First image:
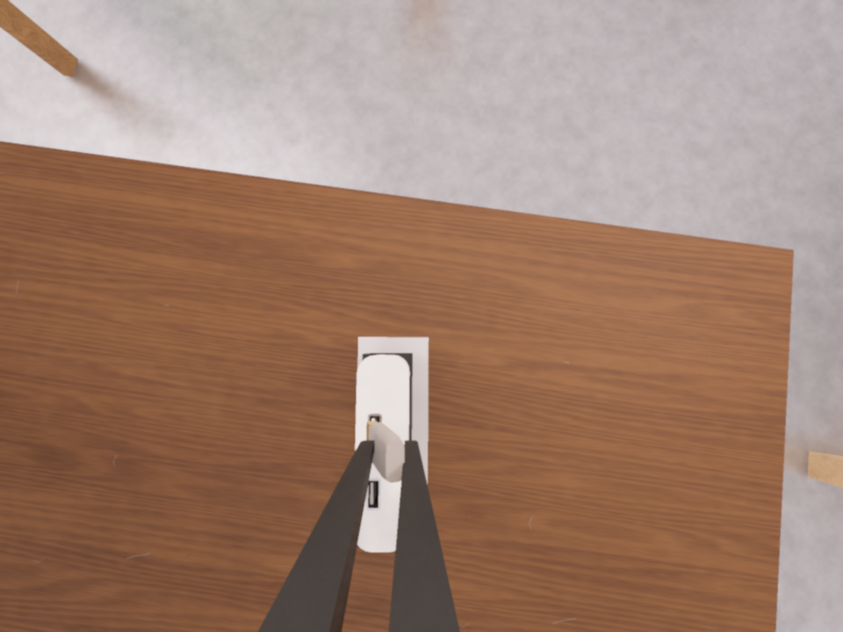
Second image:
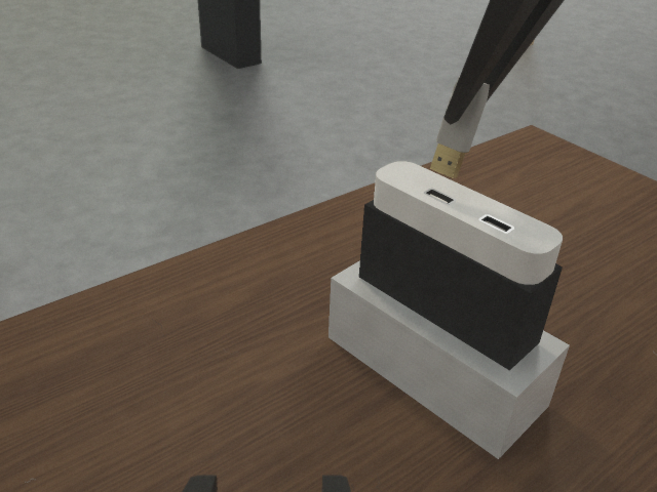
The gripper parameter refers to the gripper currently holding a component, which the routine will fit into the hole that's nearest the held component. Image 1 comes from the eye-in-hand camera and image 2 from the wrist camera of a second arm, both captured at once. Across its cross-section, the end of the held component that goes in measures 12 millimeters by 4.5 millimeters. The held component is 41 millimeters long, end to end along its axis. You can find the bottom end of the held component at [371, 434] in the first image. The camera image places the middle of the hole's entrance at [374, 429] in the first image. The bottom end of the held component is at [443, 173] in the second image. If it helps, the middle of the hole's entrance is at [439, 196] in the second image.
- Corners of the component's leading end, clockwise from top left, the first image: [366, 421], [376, 420], [376, 448], [365, 449]
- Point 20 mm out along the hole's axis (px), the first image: [368, 439]
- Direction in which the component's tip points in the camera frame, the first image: [-0.33, 0.10, 0.94]
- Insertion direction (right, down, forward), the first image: [0.00, 0.09, 1.00]
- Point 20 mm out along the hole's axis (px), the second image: [446, 156]
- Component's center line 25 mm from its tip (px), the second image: [461, 117]
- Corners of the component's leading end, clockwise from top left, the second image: [429, 168], [434, 168], [457, 178], [451, 178]
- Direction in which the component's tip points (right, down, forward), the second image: [-0.26, 0.90, 0.35]
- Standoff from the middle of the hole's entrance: 11.7 mm
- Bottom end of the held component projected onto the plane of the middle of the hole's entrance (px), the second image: [439, 196]
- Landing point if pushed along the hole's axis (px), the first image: [374, 428]
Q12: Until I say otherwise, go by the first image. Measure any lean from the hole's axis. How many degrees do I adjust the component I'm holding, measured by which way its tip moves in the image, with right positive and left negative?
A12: 19.2°
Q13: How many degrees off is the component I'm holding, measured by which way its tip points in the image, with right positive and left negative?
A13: -19.2°
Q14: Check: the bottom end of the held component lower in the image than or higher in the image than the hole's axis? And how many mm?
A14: Higher, 0.1 mm
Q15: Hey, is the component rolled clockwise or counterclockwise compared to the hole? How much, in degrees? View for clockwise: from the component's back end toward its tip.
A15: Counterclockwise, 0.4°
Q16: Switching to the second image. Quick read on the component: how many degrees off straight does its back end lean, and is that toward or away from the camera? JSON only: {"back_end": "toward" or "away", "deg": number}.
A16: {"back_end": "away", "deg": 16.8}
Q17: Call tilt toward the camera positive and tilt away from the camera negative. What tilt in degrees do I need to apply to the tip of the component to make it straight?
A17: -16.8°
